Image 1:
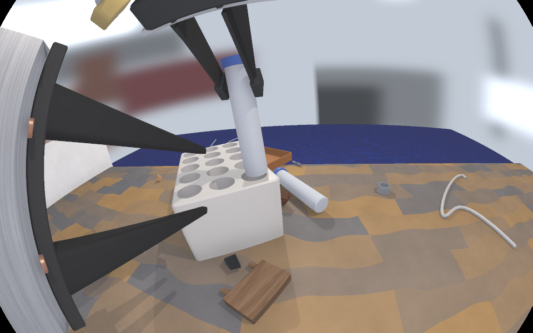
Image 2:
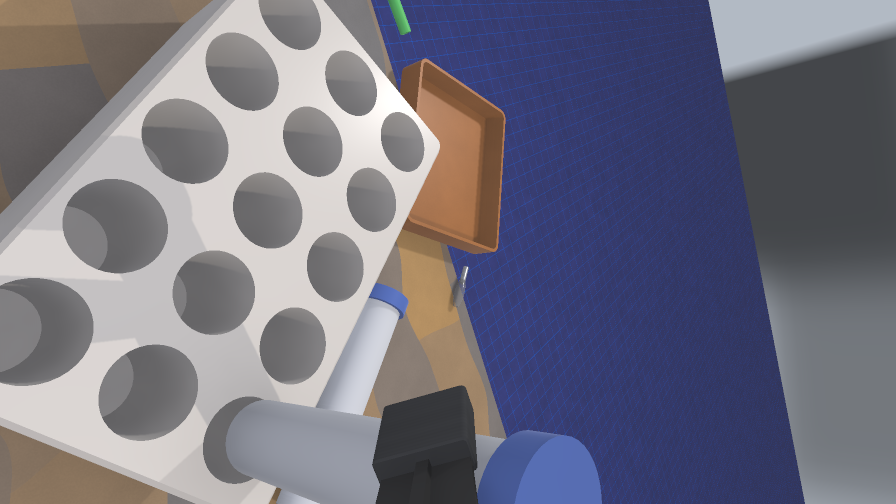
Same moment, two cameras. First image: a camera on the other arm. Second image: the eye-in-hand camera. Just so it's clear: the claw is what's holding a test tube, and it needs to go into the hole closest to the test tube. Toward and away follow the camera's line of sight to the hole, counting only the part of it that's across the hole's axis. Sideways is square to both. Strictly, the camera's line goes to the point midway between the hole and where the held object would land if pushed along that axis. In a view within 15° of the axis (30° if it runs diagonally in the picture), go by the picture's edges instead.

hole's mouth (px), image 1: (253, 175)
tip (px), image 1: (256, 172)
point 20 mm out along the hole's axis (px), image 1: (251, 159)
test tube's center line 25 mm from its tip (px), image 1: (253, 153)
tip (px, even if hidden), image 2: (260, 437)
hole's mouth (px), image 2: (244, 439)
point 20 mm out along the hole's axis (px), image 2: (272, 446)
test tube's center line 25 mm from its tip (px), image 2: (293, 445)
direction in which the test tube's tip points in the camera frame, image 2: [-0.71, 0.11, 0.70]
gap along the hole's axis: 1.4 mm
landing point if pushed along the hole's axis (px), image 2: (258, 436)
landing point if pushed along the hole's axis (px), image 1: (256, 173)

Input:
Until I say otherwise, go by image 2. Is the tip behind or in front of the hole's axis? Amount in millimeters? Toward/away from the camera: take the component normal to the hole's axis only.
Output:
5.6 mm behind

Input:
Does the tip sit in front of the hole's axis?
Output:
no

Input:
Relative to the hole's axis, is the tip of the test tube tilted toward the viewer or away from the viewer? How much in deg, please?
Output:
4° away

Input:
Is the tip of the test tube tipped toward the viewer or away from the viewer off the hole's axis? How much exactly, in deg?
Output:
4° away

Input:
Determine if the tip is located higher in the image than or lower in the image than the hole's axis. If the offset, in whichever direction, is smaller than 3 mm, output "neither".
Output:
neither

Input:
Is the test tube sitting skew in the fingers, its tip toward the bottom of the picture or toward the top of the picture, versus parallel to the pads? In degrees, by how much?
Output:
4° down

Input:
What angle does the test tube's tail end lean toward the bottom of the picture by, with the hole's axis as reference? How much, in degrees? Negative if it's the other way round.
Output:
1

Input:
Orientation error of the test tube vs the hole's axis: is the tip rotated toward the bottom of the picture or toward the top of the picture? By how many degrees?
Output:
1° up
